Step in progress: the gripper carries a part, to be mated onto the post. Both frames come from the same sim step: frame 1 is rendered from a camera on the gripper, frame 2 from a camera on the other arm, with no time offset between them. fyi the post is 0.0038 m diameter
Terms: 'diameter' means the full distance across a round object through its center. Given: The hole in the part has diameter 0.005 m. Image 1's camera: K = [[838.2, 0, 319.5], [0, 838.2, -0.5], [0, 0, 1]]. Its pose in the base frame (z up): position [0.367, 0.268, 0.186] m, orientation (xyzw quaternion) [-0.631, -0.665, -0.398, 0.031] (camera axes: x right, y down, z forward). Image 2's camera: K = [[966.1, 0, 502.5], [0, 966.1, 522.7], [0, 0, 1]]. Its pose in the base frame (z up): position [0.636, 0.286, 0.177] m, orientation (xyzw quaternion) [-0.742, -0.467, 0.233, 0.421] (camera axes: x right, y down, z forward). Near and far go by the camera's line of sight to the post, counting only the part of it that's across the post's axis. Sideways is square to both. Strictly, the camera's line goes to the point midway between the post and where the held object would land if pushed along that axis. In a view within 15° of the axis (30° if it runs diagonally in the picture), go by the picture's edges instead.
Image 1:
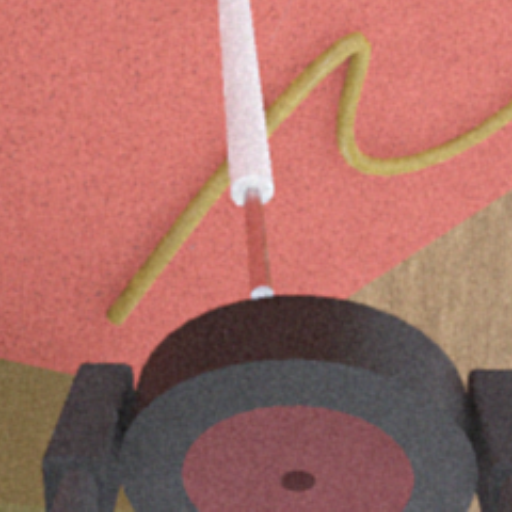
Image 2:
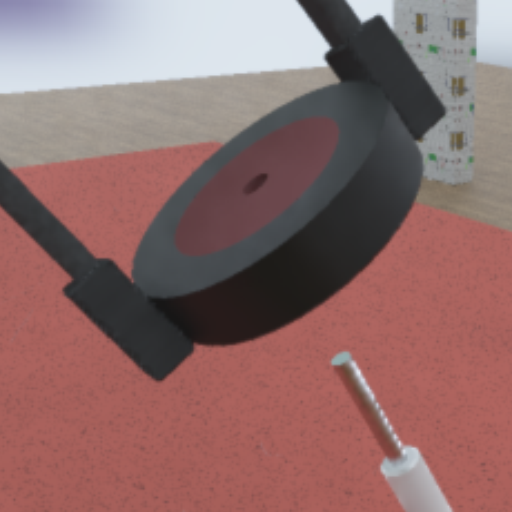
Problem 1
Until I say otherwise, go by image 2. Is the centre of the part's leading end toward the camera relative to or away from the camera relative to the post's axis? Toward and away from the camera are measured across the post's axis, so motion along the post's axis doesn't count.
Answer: Away
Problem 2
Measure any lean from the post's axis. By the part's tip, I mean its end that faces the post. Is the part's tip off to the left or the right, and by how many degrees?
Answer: The right, 9.1°
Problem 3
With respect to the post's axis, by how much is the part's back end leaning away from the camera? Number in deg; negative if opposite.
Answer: -1.4
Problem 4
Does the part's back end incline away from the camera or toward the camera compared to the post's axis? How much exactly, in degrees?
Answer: Toward, 1.4 degrees
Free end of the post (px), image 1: (262, 294)
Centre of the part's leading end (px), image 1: (301, 408)
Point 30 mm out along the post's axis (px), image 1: (278, 462)
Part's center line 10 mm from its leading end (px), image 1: (298, 472)
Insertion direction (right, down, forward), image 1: [-0.14, -0.49, 0.86]
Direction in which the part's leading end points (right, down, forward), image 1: [0.02, -0.47, 0.88]
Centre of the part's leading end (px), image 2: (298, 238)
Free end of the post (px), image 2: (340, 358)
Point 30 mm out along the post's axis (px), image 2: (255, 211)
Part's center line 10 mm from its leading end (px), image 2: (259, 190)
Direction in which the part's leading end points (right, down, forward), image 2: [0.47, 0.57, 0.68]
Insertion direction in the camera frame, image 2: [0.34, 0.67, 0.66]
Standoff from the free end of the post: 22.2 mm
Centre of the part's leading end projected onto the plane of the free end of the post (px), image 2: (357, 344)
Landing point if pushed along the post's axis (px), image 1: (286, 291)
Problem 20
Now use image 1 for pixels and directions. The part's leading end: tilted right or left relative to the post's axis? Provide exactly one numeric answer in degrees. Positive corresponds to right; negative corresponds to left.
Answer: 9.0
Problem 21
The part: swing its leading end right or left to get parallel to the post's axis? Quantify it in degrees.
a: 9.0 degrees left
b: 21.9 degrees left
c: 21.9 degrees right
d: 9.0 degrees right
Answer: a
